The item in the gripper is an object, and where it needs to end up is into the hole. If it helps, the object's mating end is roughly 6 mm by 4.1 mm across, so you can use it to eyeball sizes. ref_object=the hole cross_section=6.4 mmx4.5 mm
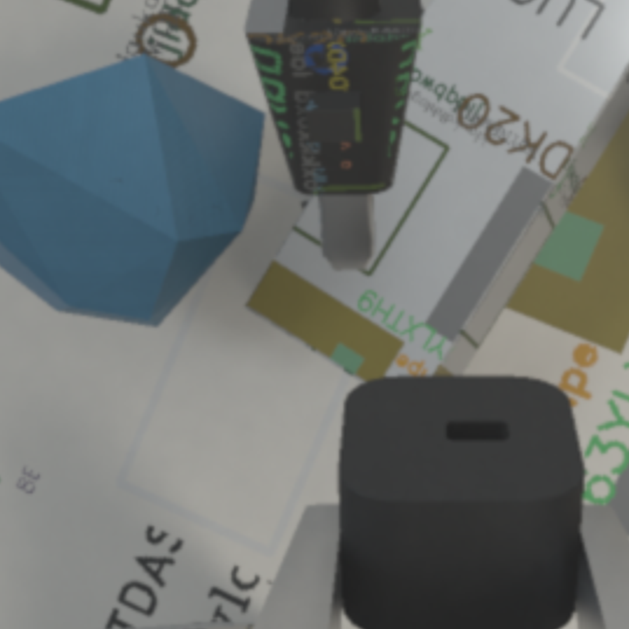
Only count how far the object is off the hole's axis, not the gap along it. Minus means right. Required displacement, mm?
-14 mm

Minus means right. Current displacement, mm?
14 mm

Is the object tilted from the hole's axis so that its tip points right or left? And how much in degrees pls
right, 1 degree

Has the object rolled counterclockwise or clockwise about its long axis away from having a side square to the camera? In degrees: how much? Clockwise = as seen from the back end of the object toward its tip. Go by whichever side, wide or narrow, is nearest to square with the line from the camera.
clockwise, 4 degrees

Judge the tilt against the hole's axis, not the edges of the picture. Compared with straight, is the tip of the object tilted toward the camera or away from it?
The tip is tilted 9° away from the camera.

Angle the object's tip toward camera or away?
toward

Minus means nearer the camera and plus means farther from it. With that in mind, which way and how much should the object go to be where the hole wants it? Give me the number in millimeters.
-23 mm

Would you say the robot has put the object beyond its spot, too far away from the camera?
Yes

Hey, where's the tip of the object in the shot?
(350, 264)

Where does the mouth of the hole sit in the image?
(477, 430)

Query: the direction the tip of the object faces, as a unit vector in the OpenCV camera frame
[0.02, 0.75, 0.66]

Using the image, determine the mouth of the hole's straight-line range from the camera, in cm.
14.4 cm

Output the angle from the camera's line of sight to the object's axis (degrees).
60 degrees

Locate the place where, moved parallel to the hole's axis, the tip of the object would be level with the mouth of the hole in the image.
(352, 340)

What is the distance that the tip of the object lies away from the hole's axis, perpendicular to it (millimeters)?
27 mm
